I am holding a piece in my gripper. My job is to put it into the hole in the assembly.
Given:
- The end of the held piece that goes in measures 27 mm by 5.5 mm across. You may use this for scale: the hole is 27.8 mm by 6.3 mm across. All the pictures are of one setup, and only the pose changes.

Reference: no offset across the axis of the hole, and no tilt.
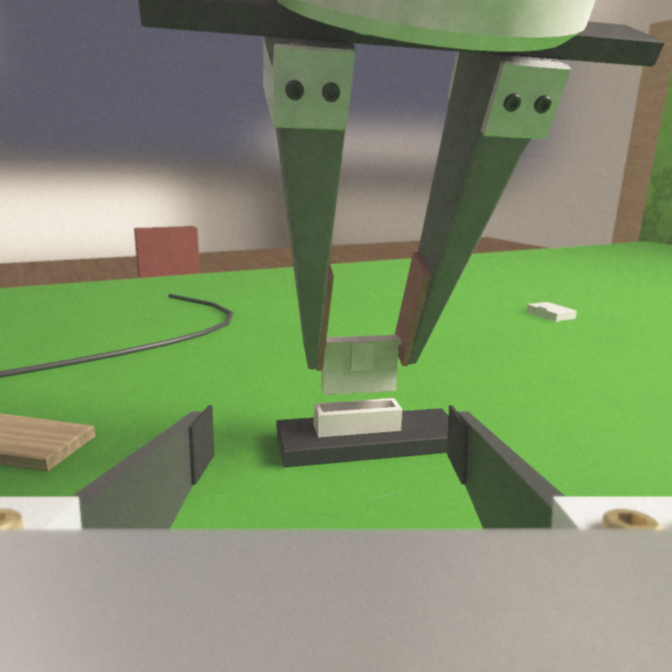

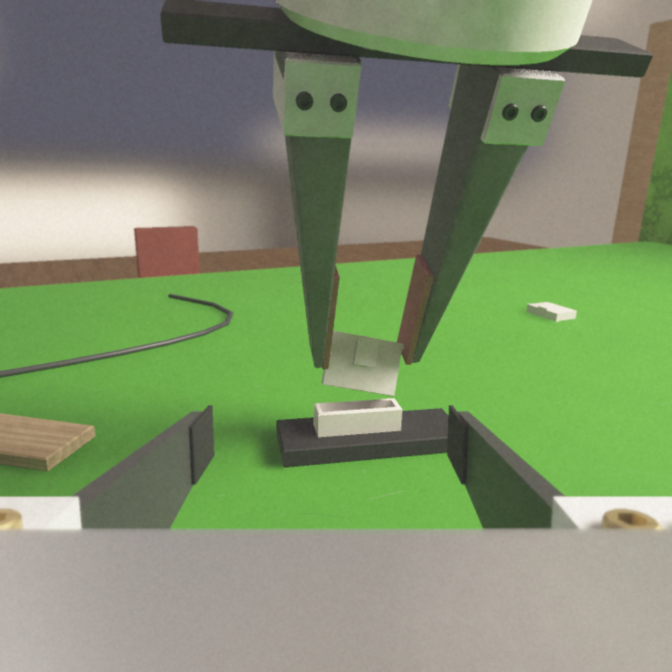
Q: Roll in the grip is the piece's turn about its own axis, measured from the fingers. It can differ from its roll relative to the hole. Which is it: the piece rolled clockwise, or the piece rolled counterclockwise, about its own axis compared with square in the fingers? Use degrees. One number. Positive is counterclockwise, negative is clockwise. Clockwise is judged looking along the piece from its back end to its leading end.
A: -1

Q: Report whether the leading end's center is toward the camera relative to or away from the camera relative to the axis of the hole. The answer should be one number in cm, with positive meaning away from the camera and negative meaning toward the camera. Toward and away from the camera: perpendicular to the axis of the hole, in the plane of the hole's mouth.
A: 0.23

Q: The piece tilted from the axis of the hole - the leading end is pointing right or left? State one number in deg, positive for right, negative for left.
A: -8

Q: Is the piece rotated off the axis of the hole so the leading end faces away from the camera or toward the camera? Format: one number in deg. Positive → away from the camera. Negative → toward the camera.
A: -20
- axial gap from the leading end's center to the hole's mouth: 0.54 cm
